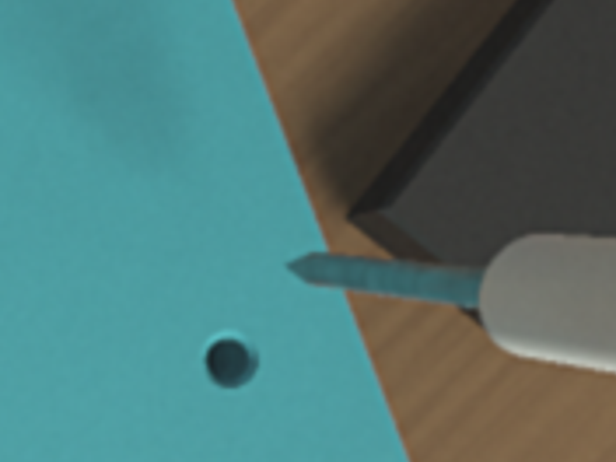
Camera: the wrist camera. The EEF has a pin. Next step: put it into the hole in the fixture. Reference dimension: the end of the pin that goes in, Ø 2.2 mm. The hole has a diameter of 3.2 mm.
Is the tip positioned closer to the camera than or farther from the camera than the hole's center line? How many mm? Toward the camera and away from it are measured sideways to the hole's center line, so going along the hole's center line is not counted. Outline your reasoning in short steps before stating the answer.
Tip at (287, 265), hole at (230, 359)
Gap along the axis ≈ 7.0 mm
Pushed straight in, it lands at (242, 273)
Its miss has a component of 23.1 px farther from the camera
Scale that way ≈ 14.14 px/mm
Offset = 23.1 / 14.14 = 1.6 mm
Answer: farther, 1.6 mm
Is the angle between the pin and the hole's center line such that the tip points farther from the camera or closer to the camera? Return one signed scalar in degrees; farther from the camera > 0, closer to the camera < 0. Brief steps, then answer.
Tip at (287, 265)
20 mm back along its center line: (493, 290)
If it were straight, that would be at (457, 232)
The difference has a component of 32.7 px farther from the camera
At about 18.91 px/mm, that's 32.7 / 18.91 = 1.7 mm
Its back end leans asin(1.7 / 20) = 5° that way, so its tip points closer to the camera
Answer: -5
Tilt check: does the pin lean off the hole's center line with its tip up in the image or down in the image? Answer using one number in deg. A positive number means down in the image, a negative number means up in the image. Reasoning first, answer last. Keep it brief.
Tip at (287, 265)
20 mm back along its center line: (493, 290)
If it were straight, that would be at (457, 232)
The difference has a component of 61.7 px down in the image
At about 18.91 px/mm, that's 61.7 / 18.91 = 3.3 mm
Its back end leans asin(3.3 / 20) = 9° that way, so its tip points up in the image
Answer: -9
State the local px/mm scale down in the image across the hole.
14.1
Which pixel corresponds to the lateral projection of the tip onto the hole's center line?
(273, 357)
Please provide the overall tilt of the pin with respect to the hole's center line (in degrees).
11°
